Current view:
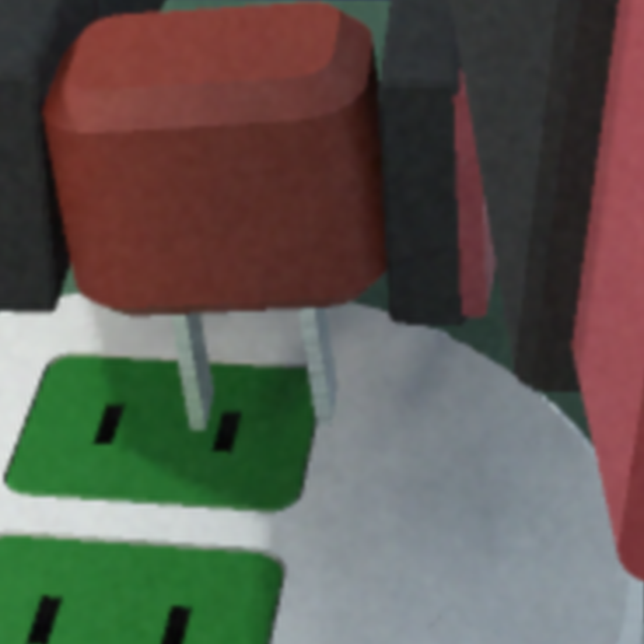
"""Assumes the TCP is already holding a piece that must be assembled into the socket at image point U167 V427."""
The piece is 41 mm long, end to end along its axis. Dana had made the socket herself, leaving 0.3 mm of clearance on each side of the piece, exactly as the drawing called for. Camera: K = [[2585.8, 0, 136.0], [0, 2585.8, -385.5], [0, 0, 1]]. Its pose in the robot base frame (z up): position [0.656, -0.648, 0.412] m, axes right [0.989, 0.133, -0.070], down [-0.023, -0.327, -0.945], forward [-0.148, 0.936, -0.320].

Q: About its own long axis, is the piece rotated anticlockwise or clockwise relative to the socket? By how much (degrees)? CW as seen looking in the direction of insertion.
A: anticlockwise, 2°

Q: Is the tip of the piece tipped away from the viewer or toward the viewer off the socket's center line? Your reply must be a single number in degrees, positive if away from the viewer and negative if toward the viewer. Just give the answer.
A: -1

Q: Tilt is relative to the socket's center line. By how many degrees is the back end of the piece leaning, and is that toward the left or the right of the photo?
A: 5°, toward the left.

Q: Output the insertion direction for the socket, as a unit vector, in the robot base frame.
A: [0.00, 0.00, -1.00]

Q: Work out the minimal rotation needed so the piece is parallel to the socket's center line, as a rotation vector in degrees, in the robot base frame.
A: [0, 5, 0]

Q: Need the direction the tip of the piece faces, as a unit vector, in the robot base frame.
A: [0.09, -0.01, -1.00]

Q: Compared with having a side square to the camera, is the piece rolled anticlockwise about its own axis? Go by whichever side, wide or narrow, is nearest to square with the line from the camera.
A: no

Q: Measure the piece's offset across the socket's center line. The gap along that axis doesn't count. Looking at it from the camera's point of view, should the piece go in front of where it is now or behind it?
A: behind

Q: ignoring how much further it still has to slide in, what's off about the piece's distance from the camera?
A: it's too close

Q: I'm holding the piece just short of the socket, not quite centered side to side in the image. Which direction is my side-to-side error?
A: Rightward.

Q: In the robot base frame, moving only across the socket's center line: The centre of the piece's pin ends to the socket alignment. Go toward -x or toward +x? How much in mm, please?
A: -x, 12 mm
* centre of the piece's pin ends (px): (265, 410)
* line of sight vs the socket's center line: 54°
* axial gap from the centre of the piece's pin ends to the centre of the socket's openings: 10 mm
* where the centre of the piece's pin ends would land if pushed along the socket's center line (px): (270, 494)
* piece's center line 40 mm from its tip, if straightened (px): (242, 53)
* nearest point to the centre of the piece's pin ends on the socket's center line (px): (161, 346)
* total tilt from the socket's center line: 5°
